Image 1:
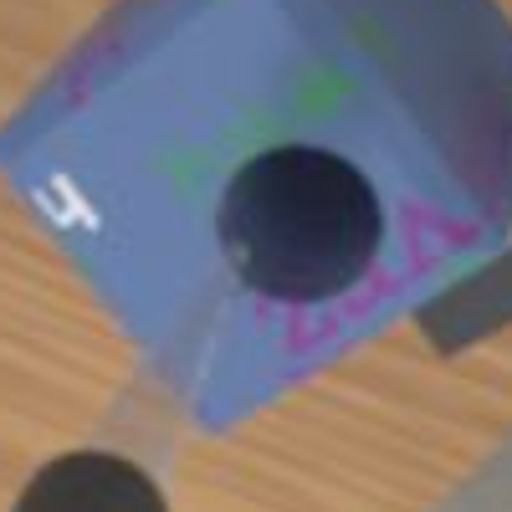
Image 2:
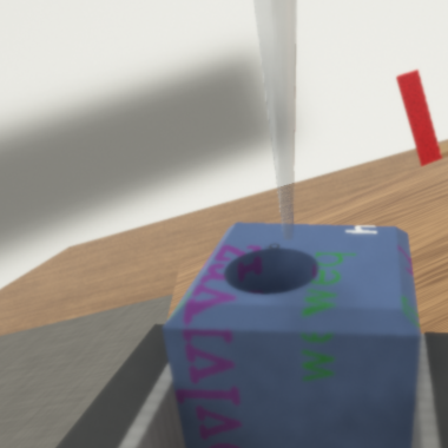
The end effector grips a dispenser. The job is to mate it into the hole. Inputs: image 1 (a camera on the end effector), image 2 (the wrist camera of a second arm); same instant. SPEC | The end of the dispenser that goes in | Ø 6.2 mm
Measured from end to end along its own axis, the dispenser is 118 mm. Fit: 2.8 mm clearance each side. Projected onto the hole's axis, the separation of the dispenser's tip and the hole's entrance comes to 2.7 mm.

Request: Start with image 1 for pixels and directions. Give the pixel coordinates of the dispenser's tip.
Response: [236, 251]
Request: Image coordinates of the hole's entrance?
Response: [298, 225]
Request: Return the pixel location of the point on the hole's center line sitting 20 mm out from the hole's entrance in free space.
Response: [247, 332]
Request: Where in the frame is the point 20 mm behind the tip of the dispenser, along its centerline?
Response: [178, 361]
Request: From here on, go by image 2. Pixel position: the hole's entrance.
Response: [272, 269]
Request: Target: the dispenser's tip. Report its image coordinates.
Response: [288, 237]
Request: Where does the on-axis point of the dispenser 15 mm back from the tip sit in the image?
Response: [282, 124]
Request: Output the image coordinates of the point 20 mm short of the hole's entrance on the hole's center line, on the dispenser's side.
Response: [260, 110]
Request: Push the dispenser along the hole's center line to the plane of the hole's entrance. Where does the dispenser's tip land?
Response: [289, 255]
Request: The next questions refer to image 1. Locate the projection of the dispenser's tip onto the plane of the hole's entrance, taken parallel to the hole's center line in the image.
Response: [243, 238]
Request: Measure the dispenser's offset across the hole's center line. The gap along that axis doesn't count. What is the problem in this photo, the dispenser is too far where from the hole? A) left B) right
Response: A
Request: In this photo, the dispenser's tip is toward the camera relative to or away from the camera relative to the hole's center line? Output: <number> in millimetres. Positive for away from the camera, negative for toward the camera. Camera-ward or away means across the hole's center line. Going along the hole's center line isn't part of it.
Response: 2.6
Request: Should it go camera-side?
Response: Yes.
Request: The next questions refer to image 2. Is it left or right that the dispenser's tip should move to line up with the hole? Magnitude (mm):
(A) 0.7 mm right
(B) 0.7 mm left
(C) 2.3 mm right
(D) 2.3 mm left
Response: D
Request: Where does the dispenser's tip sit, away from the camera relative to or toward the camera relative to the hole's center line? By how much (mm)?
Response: Away, 3.4 mm
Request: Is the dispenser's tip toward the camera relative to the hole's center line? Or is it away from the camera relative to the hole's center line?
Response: Away
